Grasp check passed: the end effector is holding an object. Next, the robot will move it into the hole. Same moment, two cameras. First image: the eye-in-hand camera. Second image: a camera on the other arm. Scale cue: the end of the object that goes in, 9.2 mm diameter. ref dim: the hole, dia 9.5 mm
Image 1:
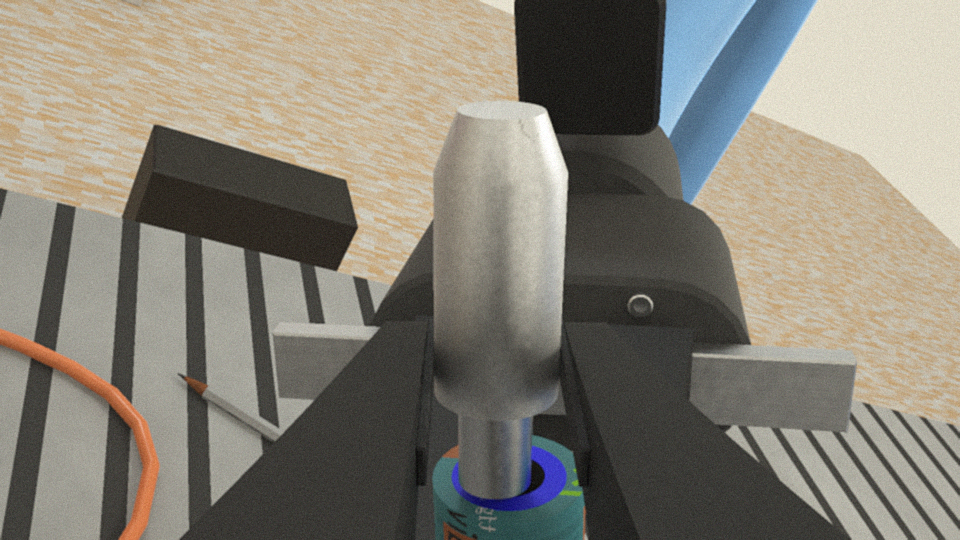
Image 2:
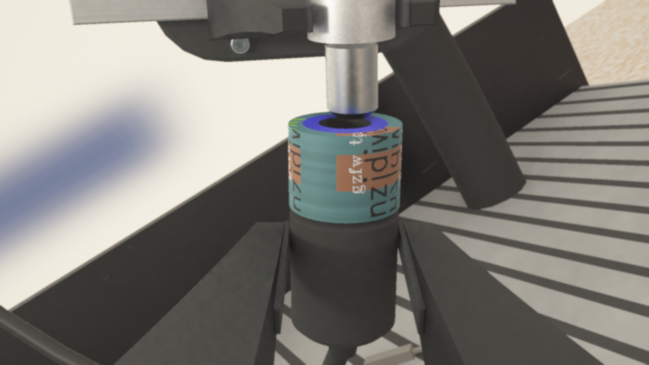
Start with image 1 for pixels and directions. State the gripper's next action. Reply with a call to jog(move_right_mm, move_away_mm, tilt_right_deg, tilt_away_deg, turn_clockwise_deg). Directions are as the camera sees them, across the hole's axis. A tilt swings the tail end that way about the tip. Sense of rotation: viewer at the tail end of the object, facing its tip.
jog(1.9, 3.6, -2, -3, 0)
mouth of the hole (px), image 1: [509, 475]
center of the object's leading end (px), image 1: [494, 487]
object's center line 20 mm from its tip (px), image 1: [497, 345]
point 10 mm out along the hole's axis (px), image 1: [508, 409]
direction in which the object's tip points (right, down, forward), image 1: [-0.01, 0.93, 0.36]
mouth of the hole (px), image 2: [345, 122]
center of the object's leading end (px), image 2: [352, 114]
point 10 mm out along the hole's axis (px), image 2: [345, 65]
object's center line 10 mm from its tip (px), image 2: [351, 59]
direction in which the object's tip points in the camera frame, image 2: [0.03, 0.93, 0.36]
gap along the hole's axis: 0.7 mm
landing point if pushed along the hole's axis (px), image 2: [352, 118]
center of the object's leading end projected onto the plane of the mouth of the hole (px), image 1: [494, 492]
